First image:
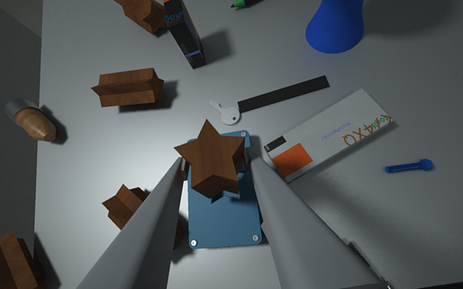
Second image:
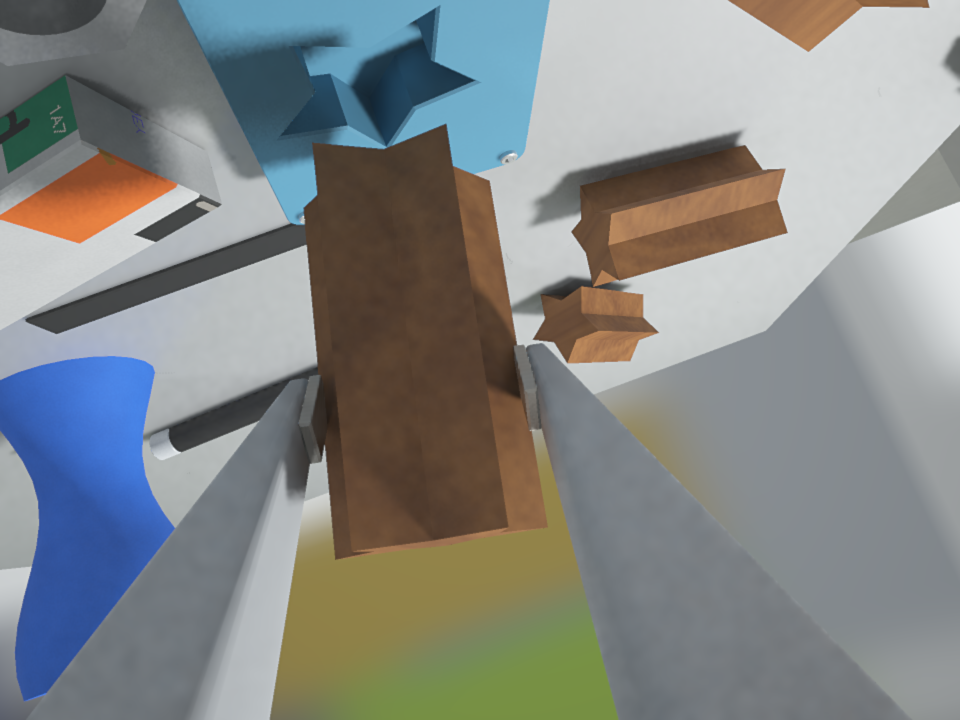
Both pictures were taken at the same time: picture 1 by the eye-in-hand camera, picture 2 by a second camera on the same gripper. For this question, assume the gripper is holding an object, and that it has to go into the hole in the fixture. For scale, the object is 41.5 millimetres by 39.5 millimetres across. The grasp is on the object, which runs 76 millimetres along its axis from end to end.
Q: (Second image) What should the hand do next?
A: Tilt the object's tail end 11 degrees right and 2 degrees away from the camera, pivoting on its leading end. Twist it 3 degrees clockwise, as seen from its tail end. Shift the object 3.1 mm right. Then guide it straight in.
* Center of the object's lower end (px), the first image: (221,177)
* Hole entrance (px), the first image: (224,181)
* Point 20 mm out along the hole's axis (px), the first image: (218,178)
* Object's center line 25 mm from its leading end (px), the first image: (218,171)
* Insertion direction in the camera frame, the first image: [0.22, 0.29, 0.93]
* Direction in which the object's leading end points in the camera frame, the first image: [0.03, 0.30, 0.95]
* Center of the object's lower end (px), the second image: (392,179)
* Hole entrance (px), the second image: (376,90)
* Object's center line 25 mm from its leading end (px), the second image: (406,288)
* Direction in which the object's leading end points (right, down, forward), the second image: [-0.15, -0.95, 0.27]
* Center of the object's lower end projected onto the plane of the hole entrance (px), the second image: (363,94)
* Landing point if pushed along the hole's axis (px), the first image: (227,180)
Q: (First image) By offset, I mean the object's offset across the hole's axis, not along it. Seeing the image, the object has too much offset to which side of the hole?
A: The right
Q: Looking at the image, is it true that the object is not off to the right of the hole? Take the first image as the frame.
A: No
